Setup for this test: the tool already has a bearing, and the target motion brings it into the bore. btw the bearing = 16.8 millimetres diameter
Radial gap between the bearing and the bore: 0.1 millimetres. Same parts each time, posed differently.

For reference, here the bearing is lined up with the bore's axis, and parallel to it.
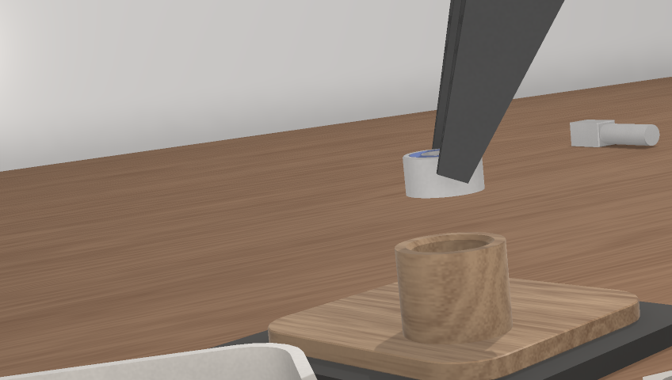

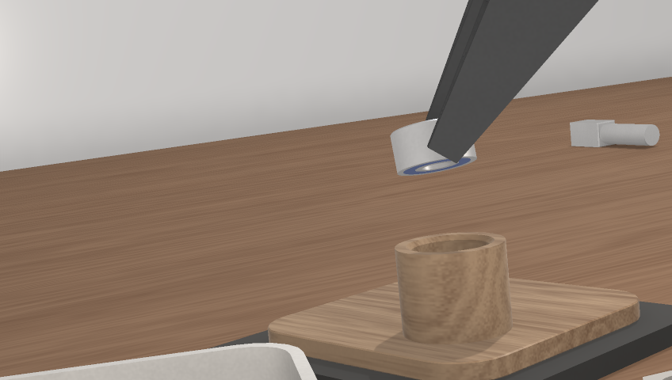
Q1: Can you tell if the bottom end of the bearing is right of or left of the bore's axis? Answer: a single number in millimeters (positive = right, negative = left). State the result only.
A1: -1.2
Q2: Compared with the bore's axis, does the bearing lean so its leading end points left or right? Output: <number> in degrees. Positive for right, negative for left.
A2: +6.0
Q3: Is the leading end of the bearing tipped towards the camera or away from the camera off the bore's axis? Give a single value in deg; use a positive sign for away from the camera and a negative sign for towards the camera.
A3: -15.7
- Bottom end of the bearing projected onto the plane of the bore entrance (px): [444, 248]

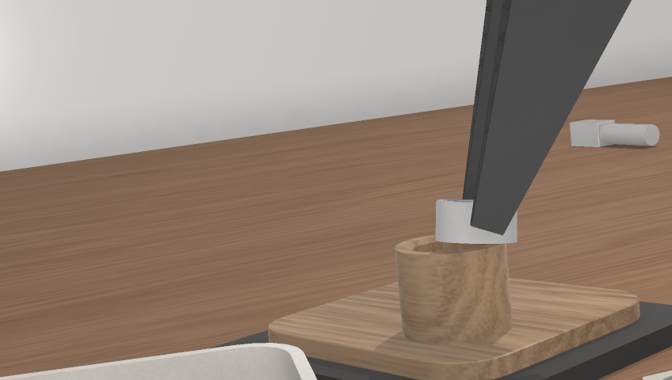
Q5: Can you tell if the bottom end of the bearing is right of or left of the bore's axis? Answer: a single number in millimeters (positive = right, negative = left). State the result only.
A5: +5.5
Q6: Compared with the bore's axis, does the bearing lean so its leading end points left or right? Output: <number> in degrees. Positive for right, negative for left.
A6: -5.7
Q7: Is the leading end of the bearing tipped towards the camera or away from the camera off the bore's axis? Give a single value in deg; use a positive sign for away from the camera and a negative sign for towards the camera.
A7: -6.9
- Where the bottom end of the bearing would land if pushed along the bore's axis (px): [476, 247]

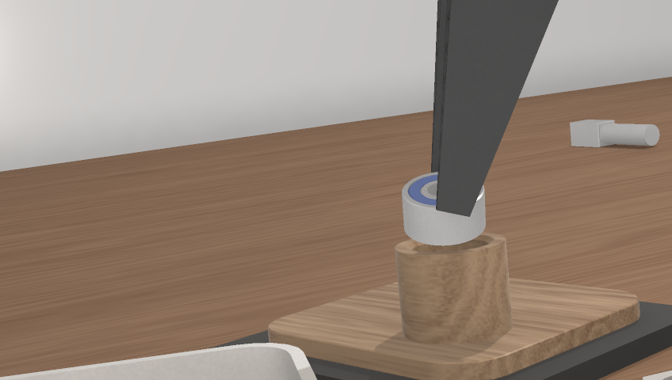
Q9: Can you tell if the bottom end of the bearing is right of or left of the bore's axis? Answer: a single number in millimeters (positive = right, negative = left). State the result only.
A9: -0.7
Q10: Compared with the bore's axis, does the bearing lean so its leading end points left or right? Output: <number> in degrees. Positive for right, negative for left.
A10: -2.0
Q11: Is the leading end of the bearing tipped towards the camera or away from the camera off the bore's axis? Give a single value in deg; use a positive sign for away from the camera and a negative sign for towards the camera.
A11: +18.9
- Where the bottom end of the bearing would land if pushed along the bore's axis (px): [447, 252]

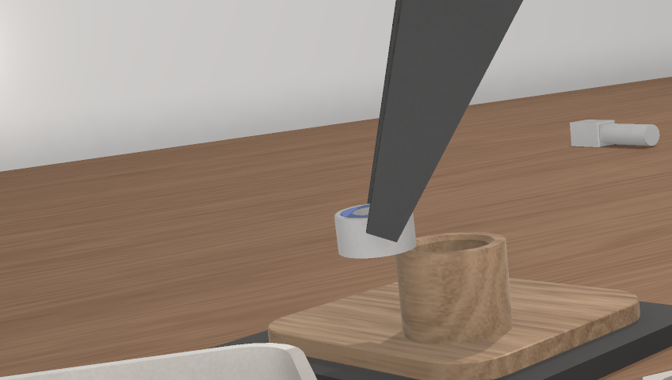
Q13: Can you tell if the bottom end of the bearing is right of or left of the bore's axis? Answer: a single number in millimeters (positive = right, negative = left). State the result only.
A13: -15.5
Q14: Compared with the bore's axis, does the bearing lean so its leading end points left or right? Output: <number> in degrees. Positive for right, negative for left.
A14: +0.9
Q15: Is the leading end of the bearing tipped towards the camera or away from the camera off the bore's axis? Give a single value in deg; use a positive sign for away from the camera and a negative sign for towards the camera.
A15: +2.2
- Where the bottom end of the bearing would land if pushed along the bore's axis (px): [377, 250]
